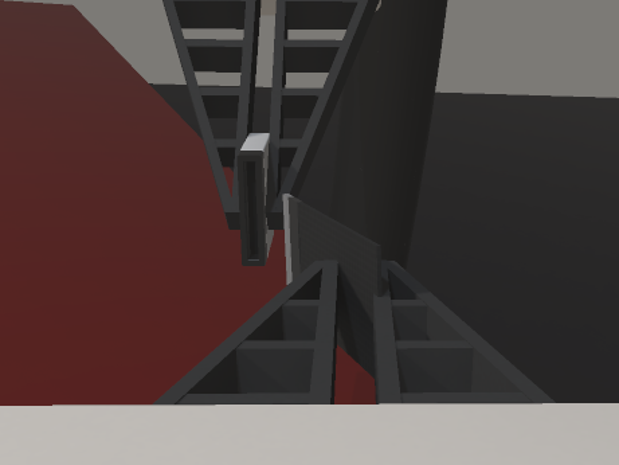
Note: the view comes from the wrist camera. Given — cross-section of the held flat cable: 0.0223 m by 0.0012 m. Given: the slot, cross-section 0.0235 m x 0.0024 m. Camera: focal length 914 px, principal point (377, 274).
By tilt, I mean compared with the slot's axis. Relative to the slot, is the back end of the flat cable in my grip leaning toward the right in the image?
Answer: Yes
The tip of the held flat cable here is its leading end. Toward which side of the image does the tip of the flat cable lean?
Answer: Left
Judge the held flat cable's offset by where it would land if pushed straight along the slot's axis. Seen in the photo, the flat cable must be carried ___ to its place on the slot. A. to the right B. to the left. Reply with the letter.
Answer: B
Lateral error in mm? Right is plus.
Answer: 9.7 mm
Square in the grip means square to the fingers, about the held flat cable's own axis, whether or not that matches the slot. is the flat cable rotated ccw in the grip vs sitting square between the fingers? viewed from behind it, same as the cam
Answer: yes
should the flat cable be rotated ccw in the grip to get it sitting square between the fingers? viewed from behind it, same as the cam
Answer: no
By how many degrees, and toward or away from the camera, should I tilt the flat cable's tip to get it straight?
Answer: 11.7 degrees, toward the camera.
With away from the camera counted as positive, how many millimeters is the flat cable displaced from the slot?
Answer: -3.5 mm
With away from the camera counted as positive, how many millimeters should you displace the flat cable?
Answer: 3.5 mm
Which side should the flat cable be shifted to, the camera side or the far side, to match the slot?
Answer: The far side, 3.5 mm.
